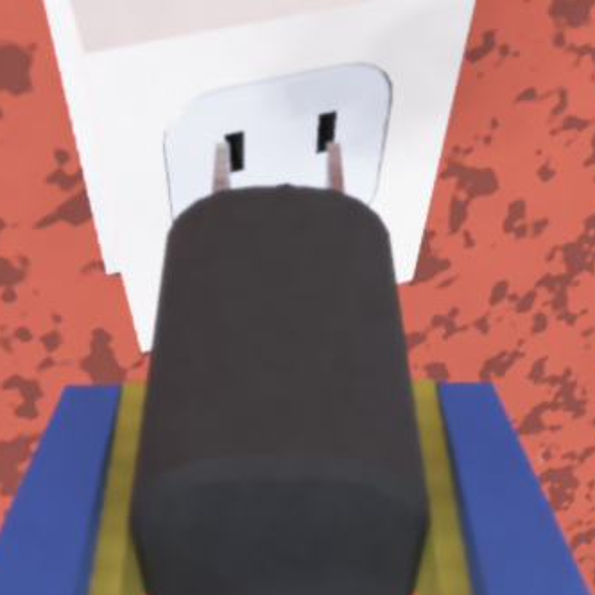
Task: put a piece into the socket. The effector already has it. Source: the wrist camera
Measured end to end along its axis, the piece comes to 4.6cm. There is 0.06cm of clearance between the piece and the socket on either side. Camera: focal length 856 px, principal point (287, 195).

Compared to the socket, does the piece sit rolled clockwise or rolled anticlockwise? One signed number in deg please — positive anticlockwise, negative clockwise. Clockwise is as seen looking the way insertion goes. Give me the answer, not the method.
0
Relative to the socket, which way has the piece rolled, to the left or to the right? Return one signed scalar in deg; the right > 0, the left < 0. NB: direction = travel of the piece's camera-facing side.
0
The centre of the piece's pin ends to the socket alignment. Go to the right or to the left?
right
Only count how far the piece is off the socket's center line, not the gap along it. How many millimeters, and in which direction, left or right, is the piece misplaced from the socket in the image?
1.6 mm, left
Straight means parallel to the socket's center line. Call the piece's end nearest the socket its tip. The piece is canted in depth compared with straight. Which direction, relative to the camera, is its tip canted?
Away from the camera
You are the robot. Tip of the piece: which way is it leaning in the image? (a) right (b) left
a
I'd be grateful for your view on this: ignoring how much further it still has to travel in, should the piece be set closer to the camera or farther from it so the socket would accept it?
farther
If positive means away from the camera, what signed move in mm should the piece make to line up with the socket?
+8.7 mm
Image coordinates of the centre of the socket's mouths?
(280, 169)
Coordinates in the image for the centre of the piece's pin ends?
(278, 195)
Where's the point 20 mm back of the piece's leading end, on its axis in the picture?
(278, 323)
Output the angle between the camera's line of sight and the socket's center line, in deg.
50
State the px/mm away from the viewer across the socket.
4.8
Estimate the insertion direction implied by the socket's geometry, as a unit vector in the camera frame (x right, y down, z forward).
[-0.32, -0.71, 0.62]
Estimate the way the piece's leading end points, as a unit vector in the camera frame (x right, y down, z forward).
[-0.01, -0.66, 0.75]
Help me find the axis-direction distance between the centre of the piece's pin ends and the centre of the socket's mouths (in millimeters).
11.0
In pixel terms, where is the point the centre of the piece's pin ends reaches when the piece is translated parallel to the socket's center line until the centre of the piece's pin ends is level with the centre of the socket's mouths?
(251, 134)
